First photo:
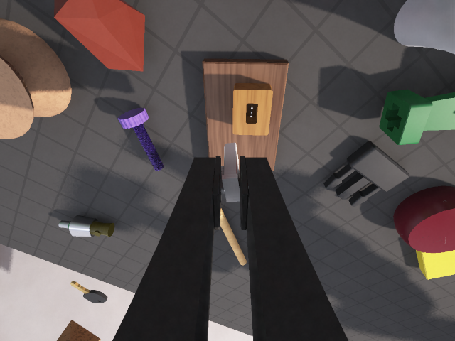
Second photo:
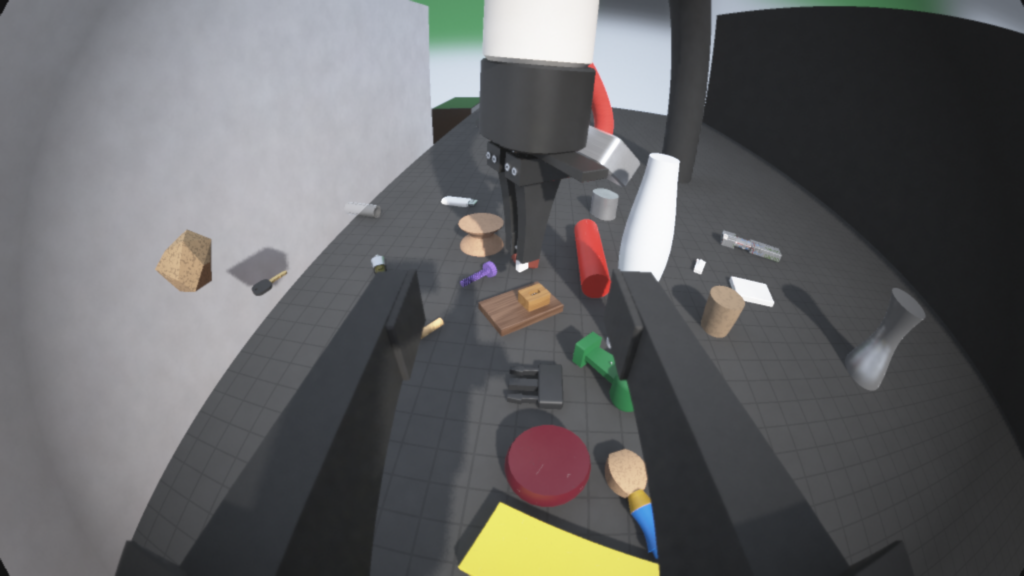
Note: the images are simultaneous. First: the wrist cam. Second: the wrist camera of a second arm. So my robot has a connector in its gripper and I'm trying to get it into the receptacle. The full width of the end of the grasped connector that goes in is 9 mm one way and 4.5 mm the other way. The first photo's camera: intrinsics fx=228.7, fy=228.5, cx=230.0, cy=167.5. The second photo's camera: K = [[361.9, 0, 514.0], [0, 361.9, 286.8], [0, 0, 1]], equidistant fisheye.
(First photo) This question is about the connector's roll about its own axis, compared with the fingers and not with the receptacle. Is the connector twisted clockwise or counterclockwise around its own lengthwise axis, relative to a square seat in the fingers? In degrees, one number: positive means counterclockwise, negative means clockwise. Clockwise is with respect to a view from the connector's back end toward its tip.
8
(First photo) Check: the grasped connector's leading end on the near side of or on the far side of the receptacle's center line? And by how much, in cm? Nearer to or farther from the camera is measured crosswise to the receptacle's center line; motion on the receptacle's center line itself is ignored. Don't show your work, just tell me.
far side, 0.77 cm
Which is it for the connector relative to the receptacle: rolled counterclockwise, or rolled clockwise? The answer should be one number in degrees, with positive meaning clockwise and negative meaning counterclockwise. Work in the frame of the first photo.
-8
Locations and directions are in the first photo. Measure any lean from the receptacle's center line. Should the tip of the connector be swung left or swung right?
It should be swung right.
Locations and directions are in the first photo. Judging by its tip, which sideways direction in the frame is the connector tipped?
Left
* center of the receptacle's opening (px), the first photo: (251, 113)
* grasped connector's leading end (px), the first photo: (231, 152)
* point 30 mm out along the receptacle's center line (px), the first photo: (253, 147)
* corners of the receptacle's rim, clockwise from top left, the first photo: (246, 103), (258, 103), (256, 123), (245, 123)
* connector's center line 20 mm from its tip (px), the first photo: (231, 185)
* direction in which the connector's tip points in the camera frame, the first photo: [0.00, -0.62, 0.79]
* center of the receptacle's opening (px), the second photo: (534, 292)
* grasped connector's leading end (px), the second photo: (521, 268)
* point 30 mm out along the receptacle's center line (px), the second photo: (536, 261)
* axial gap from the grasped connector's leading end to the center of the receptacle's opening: 2.07 cm
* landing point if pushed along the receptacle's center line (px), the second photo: (521, 290)
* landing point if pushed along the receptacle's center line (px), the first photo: (233, 129)
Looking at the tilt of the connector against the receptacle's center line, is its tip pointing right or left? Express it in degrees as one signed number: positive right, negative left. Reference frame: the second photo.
0
